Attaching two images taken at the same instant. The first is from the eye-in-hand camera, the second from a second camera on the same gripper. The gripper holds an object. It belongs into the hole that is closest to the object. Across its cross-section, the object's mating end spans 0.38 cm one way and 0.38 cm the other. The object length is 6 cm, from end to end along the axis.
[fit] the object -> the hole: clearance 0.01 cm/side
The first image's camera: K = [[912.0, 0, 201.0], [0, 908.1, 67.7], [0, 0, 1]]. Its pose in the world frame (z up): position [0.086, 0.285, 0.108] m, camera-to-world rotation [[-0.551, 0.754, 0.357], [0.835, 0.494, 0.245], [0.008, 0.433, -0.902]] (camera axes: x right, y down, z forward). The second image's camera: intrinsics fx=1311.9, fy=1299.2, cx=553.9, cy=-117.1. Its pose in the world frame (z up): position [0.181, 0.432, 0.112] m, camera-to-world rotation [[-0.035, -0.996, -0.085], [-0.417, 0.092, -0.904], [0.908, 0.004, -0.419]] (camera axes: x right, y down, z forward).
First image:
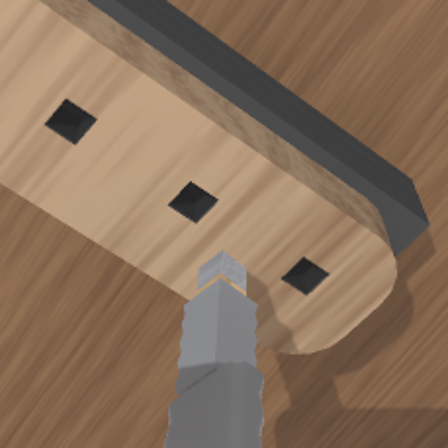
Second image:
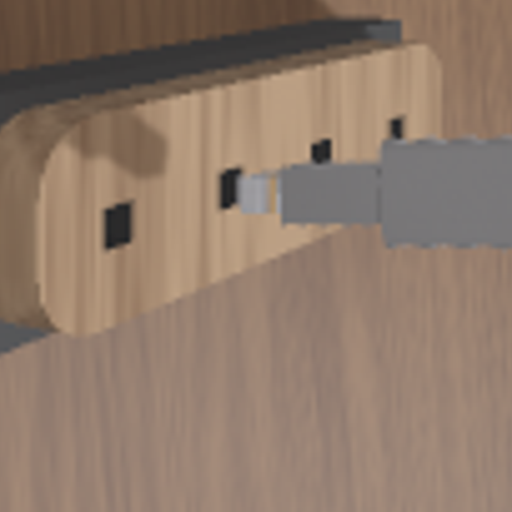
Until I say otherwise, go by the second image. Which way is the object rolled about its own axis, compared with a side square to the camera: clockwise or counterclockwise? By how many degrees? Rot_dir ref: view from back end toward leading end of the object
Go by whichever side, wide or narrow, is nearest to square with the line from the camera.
Hard to tell from this view: probably between 4 deg clockwise and 51 deg counterclockwise. I'd look again from closer, or from another side.
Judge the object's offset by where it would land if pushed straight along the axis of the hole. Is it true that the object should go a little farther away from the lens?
Yes
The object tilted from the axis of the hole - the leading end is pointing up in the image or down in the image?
down
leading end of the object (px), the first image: (222, 267)
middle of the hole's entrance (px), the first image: (193, 202)
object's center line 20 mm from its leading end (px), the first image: (214, 415)
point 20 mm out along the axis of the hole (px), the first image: (193, 319)
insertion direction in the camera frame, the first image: [-0.01, -0.43, 0.90]
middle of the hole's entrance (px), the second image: (231, 188)
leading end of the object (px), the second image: (250, 193)
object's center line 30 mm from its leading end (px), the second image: (503, 192)
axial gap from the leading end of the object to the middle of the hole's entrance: 6.6 mm
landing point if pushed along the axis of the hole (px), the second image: (200, 186)
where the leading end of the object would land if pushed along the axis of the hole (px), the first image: (221, 232)
